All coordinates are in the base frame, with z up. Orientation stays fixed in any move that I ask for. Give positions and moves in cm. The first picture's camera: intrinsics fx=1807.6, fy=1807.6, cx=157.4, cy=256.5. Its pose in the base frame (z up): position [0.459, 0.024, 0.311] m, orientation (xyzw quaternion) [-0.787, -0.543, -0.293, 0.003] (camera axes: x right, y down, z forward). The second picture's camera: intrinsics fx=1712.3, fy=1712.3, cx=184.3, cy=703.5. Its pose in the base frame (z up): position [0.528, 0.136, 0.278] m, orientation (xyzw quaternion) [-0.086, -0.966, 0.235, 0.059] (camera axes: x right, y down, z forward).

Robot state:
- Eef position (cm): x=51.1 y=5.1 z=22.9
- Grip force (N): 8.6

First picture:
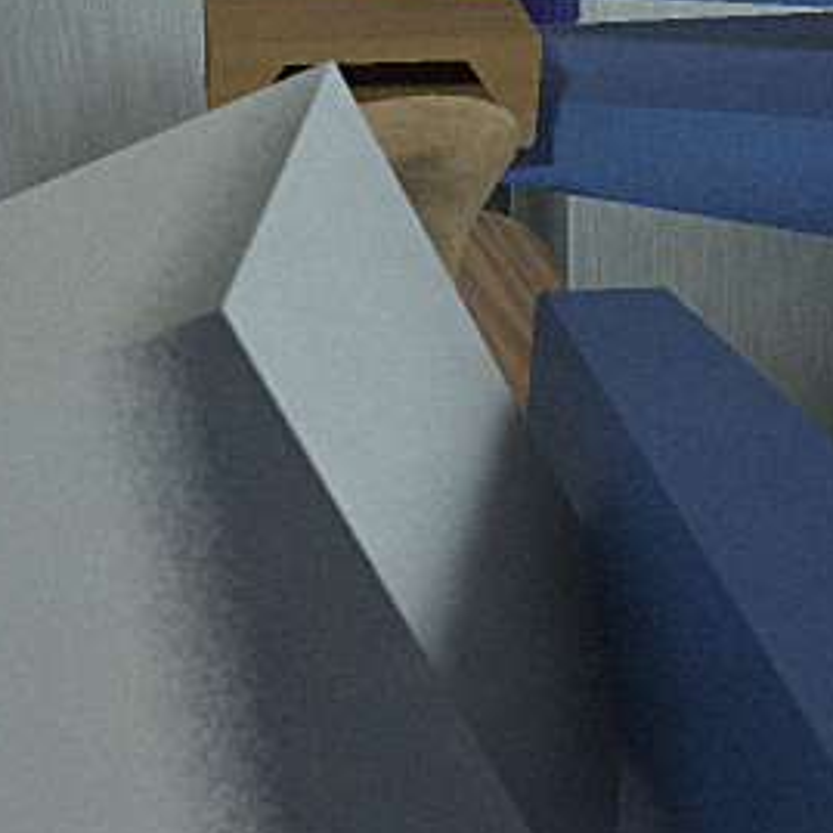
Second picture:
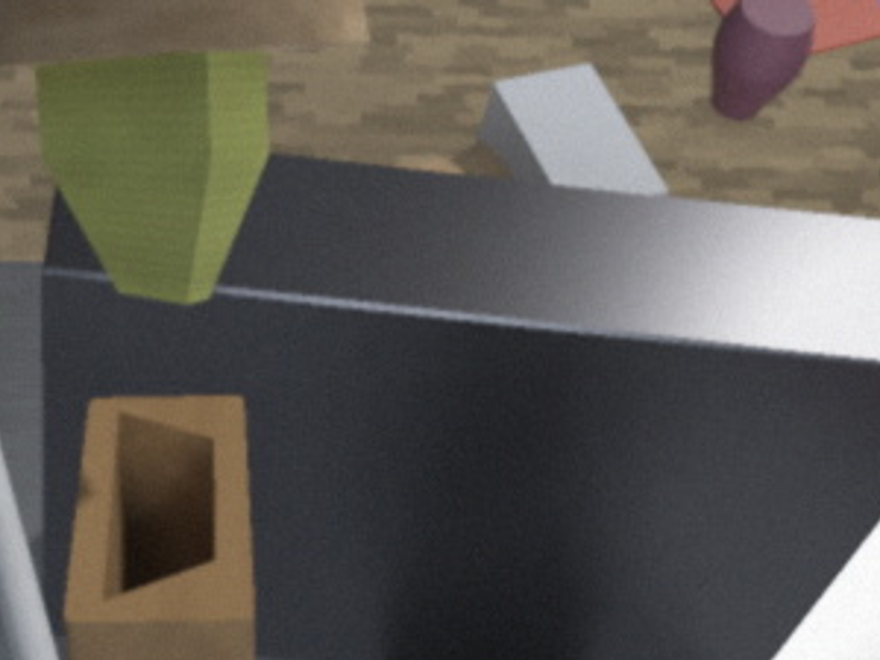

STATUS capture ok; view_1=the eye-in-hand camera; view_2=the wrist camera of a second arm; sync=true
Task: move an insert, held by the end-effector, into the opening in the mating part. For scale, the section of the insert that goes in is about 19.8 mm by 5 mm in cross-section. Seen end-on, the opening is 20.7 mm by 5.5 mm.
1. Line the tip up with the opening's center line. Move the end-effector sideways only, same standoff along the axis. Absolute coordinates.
x=51.3 y=5.6 z=23.2
